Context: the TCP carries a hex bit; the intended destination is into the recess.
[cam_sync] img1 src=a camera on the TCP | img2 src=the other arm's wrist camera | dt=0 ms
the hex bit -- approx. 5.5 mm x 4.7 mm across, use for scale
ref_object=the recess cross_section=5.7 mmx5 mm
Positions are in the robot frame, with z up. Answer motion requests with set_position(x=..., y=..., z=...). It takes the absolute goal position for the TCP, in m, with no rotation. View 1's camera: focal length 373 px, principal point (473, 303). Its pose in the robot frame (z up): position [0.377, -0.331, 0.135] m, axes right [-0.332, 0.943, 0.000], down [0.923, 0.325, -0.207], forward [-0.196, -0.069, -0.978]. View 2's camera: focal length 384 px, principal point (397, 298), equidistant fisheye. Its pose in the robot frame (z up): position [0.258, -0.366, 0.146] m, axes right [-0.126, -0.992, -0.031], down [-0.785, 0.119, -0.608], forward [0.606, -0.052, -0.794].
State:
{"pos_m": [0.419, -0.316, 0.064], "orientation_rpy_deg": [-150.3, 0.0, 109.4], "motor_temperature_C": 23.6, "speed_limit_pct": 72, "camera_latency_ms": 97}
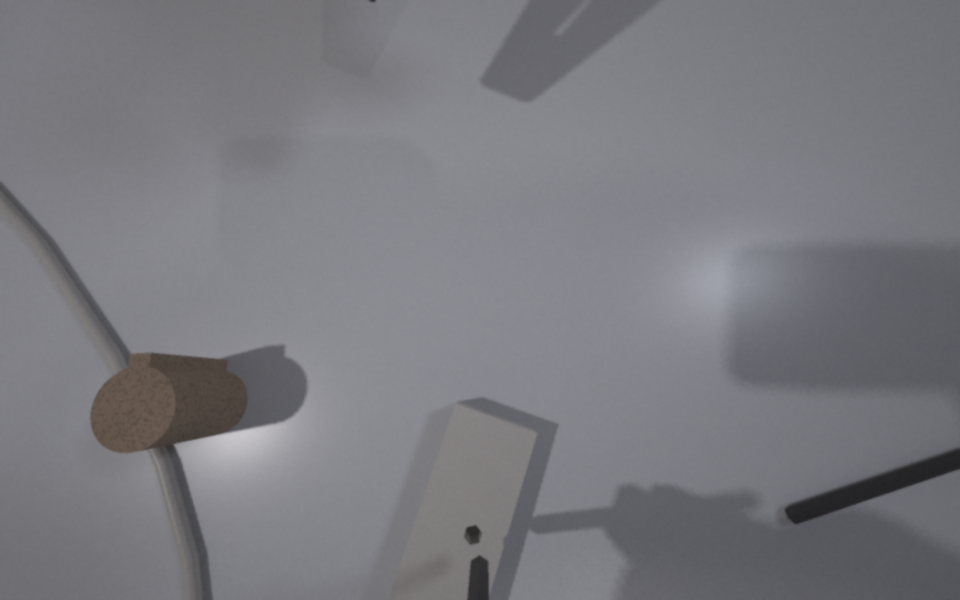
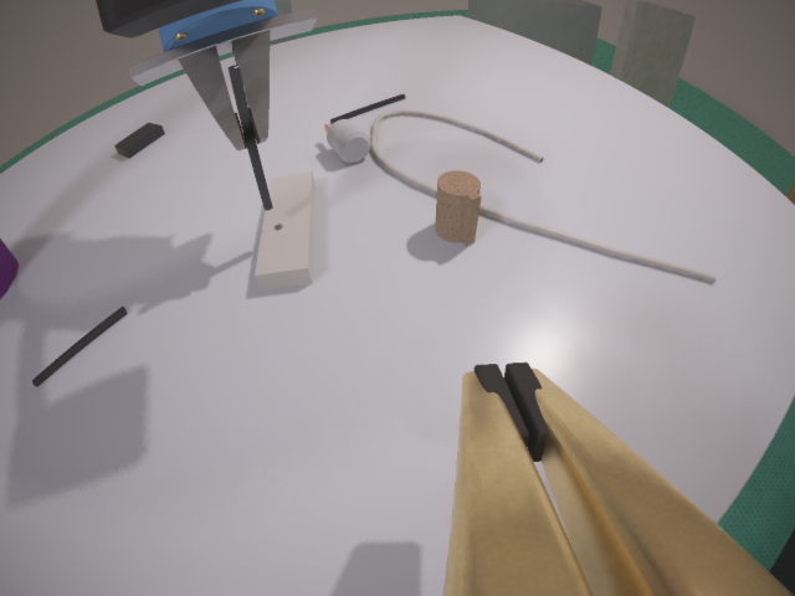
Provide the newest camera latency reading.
97 ms
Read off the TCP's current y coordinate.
-0.316 m
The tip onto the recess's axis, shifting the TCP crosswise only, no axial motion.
set_position(x=0.417, y=-0.319, z=0.064)
